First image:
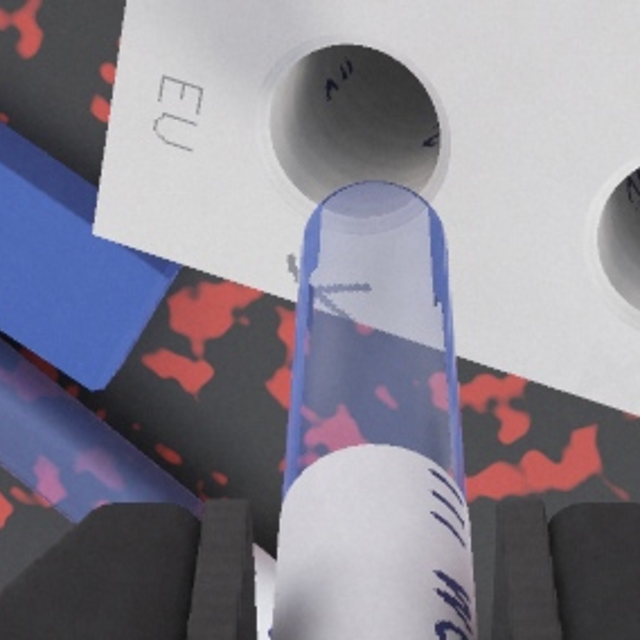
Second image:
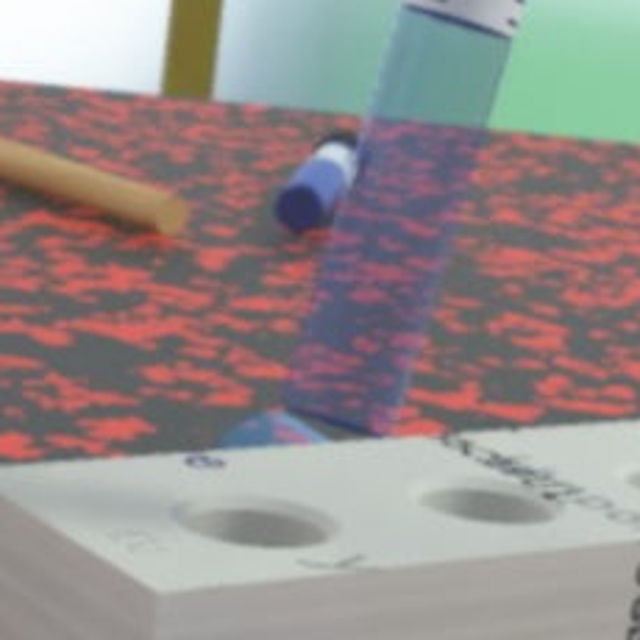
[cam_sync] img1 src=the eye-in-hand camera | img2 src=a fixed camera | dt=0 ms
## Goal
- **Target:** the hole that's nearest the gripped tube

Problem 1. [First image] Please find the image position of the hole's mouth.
(350, 137)

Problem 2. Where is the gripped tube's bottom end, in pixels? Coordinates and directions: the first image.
(374, 245)

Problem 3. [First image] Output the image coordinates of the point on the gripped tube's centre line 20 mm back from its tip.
(374, 376)

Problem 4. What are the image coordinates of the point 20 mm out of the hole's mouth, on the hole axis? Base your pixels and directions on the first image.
(275, 242)

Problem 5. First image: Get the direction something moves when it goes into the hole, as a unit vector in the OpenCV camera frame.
[0.24, -0.57, 0.78]

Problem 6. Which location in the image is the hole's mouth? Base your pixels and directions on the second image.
(256, 520)

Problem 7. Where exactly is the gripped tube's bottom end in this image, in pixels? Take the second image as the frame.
(334, 422)

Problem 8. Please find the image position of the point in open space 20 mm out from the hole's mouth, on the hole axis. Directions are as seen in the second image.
(282, 305)

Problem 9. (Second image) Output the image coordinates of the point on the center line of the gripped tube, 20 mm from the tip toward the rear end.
(399, 209)

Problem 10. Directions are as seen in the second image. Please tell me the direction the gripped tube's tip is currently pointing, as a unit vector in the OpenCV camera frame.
[-0.29, 0.96, -0.01]

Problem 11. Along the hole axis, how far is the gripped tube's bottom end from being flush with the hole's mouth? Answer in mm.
10 mm

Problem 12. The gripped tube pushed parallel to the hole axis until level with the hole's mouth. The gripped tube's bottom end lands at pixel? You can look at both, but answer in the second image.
(321, 526)

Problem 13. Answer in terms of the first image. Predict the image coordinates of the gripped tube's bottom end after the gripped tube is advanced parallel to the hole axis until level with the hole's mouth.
(405, 194)

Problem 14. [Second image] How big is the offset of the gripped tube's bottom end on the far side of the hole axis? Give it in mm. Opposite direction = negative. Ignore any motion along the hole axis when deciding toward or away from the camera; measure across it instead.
1

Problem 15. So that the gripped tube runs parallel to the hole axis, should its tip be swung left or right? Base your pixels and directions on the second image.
right

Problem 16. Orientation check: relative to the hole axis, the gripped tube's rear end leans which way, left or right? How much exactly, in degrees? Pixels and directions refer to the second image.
right, 10°

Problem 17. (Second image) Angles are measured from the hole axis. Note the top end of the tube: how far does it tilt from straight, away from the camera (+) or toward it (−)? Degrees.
10°

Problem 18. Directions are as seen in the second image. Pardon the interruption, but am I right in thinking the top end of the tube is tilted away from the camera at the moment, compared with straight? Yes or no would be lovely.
Yes

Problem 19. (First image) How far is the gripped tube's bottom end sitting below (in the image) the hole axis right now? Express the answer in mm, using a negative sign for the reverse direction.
4

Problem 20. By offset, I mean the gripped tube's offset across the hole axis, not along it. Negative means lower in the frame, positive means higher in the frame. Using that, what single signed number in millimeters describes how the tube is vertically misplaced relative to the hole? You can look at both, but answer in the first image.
-4 mm
